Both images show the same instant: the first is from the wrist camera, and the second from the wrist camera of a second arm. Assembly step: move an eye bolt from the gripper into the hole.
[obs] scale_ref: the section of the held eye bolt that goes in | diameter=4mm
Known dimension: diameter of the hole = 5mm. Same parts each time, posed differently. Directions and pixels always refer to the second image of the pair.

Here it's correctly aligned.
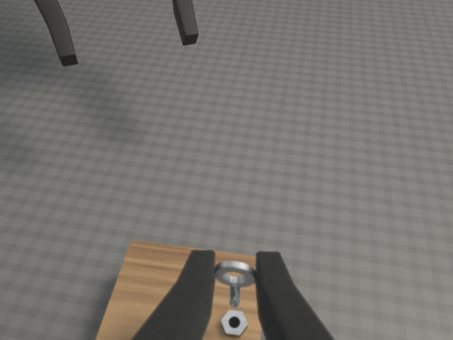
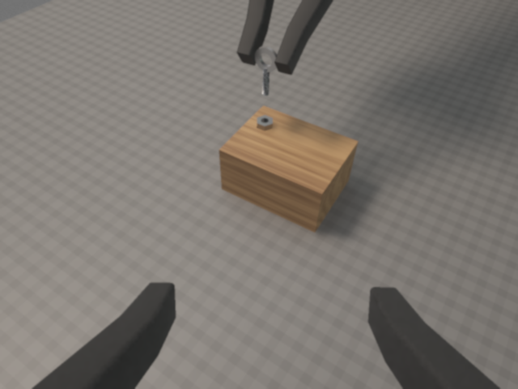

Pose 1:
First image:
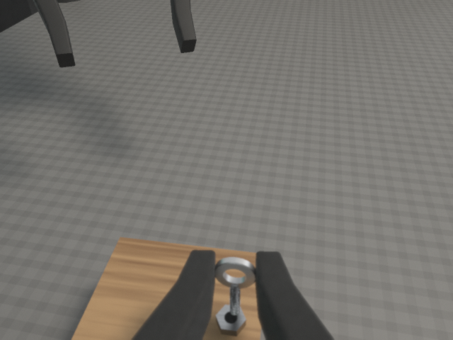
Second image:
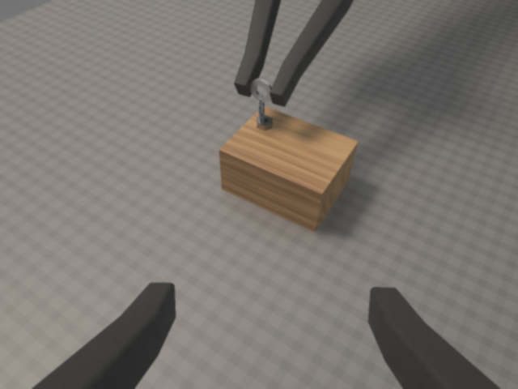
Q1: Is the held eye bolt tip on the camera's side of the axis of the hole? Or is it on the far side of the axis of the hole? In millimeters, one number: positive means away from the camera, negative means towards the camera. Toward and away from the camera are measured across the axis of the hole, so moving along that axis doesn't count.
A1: -1.9
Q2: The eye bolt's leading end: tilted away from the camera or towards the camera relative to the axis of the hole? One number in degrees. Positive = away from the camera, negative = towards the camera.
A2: 0
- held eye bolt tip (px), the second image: (261, 122)
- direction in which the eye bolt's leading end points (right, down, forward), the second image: [-0.02, 0.67, 0.74]
